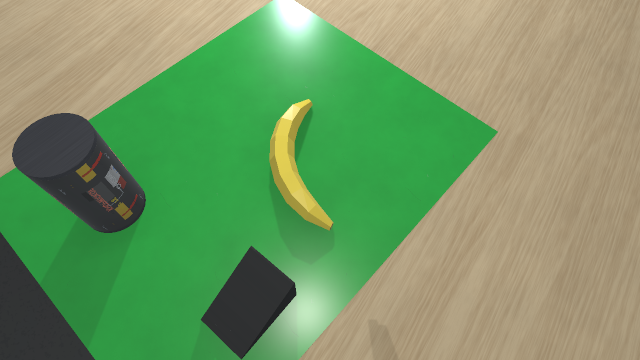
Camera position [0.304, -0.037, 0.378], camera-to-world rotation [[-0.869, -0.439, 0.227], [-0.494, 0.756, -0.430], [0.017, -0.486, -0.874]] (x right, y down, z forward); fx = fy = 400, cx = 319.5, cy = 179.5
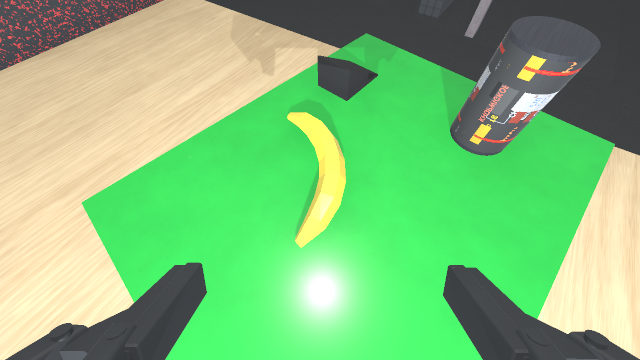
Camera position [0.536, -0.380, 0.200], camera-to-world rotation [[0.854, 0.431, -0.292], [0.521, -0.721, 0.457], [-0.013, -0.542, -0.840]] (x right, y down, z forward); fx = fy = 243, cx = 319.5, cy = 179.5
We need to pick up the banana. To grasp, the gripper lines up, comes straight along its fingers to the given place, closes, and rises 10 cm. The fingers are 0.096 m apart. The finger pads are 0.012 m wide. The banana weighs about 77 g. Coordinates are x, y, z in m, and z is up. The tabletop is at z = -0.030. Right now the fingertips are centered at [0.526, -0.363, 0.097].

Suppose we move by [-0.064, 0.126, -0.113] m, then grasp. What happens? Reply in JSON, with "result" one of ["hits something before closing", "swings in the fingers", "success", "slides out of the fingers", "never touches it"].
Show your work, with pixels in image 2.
Open fingertips: [289, 164] and [376, 164]
Their height above the table: 0.014 m
Way in: clear.
The fingers overlap it by 0.024 m from their tips.
Width at the pads: 0.028 m
Once gripped, the pads press on it head-on.
Weight: about 77 g
Center of mass: [322, 162]
The pads can hold that.
Answer: {"result": "success"}

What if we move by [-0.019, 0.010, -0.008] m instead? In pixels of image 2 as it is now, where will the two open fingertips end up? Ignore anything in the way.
[199, 239] and [403, 241]

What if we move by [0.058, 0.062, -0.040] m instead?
[380, 250] and [545, 252]

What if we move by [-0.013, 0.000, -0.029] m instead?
[210, 275] and [396, 277]

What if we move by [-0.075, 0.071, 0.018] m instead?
[190, 83] and [360, 83]

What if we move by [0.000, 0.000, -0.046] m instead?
[238, 294] and [409, 296]

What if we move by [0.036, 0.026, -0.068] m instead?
[317, 293] and [467, 295]

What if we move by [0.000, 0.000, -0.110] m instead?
[262, 306] and [385, 307]
